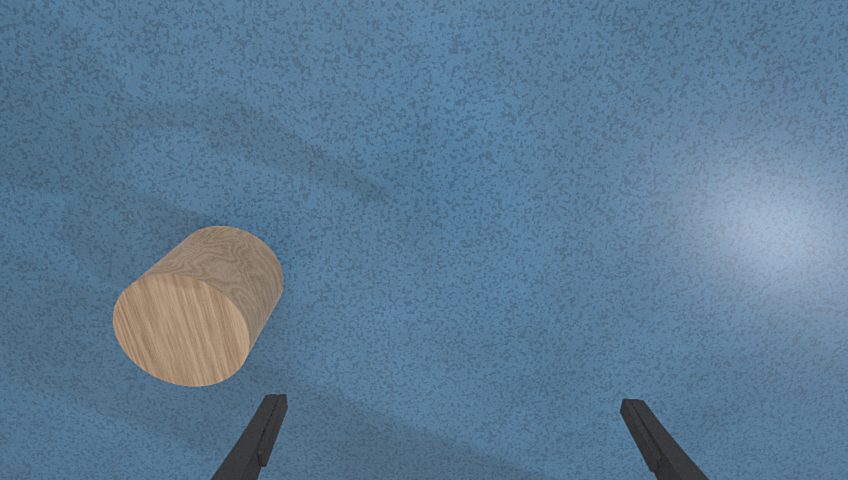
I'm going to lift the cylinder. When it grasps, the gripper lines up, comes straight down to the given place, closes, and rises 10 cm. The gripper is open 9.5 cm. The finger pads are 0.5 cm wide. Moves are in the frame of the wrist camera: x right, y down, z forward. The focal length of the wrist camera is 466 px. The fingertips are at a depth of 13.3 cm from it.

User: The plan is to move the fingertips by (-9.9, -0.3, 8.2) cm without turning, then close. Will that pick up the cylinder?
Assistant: No.

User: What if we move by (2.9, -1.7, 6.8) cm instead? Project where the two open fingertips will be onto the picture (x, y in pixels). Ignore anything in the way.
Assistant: (401, 307) and (621, 310)

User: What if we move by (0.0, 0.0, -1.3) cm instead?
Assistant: (272, 417) and (642, 422)
